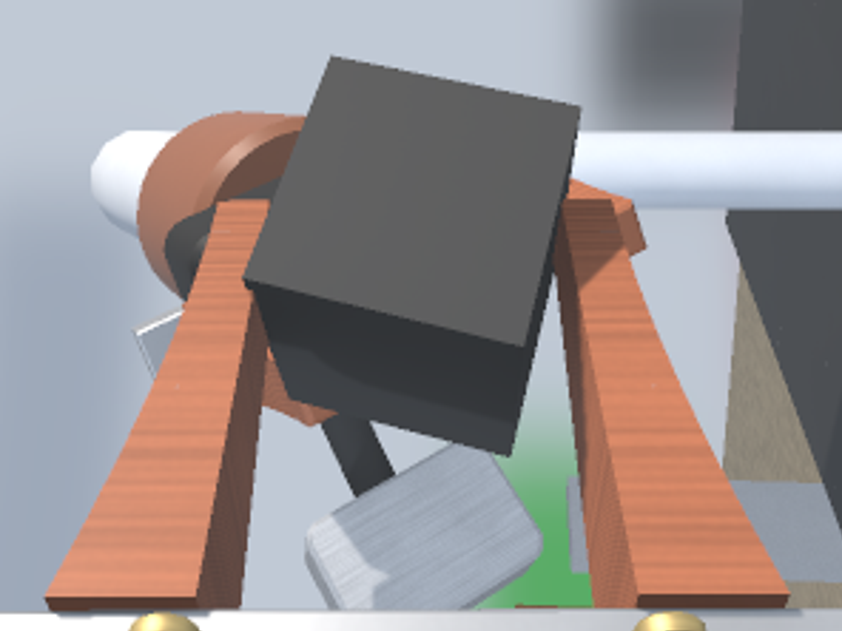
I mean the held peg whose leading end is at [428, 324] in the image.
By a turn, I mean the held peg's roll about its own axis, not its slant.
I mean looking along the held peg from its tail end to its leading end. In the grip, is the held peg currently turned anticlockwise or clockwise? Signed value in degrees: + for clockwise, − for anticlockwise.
15.9
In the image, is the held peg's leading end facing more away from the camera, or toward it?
away
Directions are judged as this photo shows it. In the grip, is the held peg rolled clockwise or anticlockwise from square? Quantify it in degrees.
15.9° clockwise
